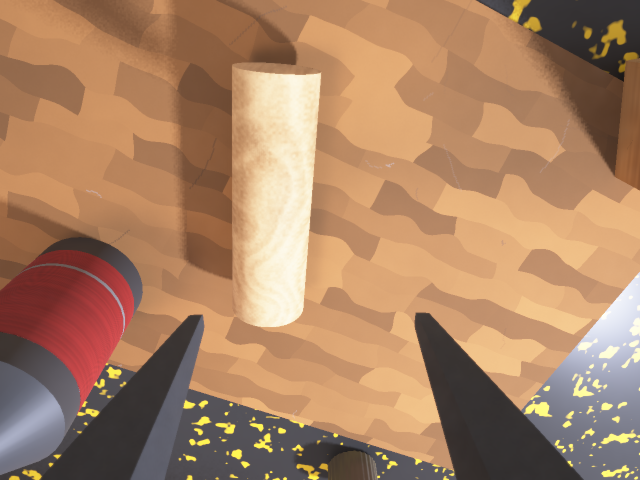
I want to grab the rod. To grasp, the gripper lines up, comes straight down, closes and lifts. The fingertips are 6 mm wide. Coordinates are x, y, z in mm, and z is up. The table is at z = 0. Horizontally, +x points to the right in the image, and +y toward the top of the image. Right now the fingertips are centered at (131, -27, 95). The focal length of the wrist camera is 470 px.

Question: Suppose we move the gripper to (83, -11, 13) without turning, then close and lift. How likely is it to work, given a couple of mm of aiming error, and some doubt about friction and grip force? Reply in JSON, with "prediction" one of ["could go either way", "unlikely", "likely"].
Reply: {"prediction": "unlikely"}

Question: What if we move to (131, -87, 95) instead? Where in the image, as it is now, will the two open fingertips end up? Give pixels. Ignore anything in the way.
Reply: (219, 442) and (401, 440)

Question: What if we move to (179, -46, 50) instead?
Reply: (332, 294) and (494, 293)

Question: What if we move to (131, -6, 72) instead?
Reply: (210, 238) and (407, 237)
